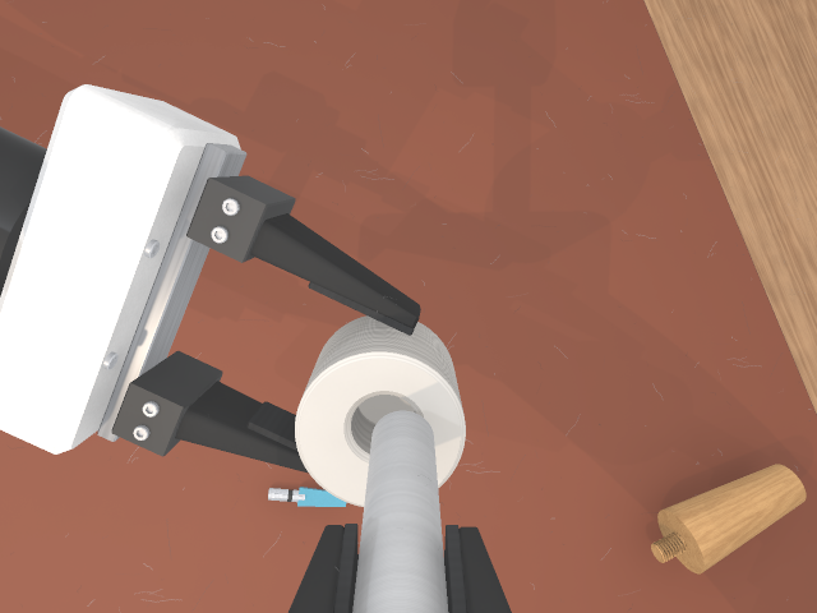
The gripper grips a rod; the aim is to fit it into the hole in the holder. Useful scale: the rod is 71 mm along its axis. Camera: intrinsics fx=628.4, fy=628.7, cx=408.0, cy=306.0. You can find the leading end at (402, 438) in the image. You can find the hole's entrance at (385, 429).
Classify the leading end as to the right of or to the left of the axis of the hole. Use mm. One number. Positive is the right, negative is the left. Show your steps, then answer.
Leading end at (402, 438), hole at (385, 429)
Gap along the axis ≈ 5.0 mm
Pushed straight in, it lands at (403, 430)
Its miss has a component of 18.0 px to the right
Scale that way ≈ 3.88 px/mm
Offset = 18.0 / 3.88 = 4.6 mm
=> 4.6
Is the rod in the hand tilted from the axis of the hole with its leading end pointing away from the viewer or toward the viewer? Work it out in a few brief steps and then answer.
Leading end at (402, 438)
50 mm back along its center line: (400, 581)
If it were straight, that would be at (401, 569)
The difference has a component of 11.3 px away from the viewer
At about 4.96 px/mm, that's 11.3 / 4.96 = 2.3 mm
Its tail end leans asin(2.3 / 50) = 3° that way, so its leading end points toward the viewer
=> toward
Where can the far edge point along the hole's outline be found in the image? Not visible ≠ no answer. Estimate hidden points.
(383, 460)
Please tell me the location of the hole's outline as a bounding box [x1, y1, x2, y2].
[350, 397, 419, 460]
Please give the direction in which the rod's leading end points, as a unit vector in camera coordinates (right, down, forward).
[0.00, -0.29, 0.96]
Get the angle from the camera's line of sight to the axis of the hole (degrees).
26°
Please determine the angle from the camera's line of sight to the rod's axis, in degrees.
29°
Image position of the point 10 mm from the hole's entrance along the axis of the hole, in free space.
(383, 447)
